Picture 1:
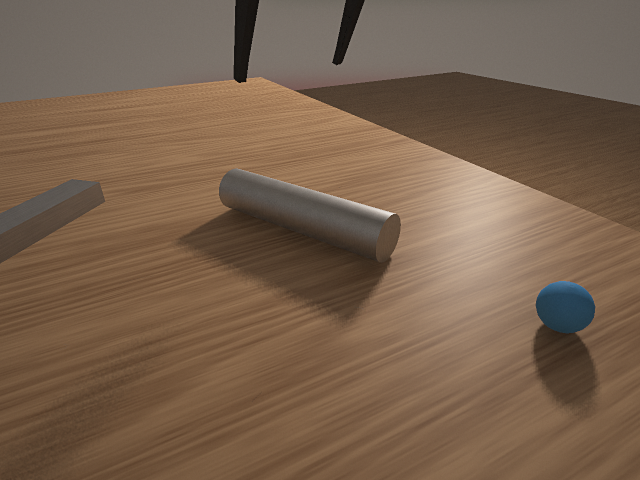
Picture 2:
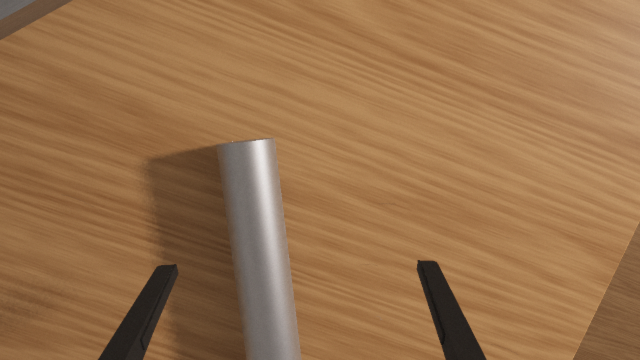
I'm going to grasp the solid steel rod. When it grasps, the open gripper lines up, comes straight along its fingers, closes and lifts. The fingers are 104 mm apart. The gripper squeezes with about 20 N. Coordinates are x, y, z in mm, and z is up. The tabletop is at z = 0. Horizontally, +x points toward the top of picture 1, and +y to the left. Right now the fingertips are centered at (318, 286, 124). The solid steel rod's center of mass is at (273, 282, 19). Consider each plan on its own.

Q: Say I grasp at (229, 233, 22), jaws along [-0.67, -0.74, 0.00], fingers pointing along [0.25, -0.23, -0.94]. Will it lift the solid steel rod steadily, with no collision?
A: No

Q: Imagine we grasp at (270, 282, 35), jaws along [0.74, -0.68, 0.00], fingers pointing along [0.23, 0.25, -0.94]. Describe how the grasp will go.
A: It slips out of the fingers as they lift.
